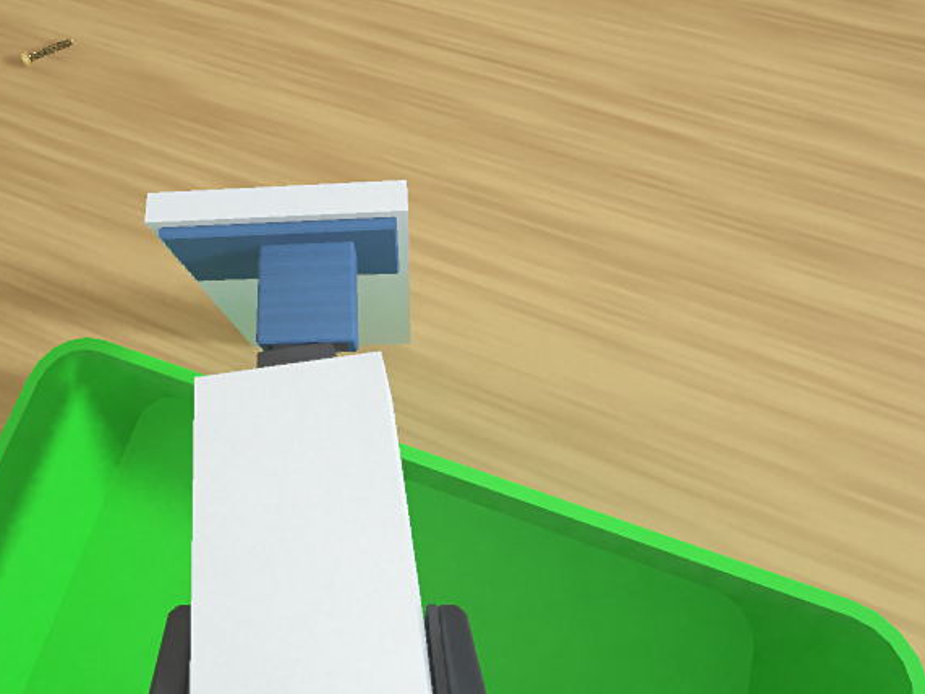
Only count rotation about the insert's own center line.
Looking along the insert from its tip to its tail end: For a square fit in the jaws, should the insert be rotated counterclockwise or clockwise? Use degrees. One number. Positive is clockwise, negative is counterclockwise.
-9
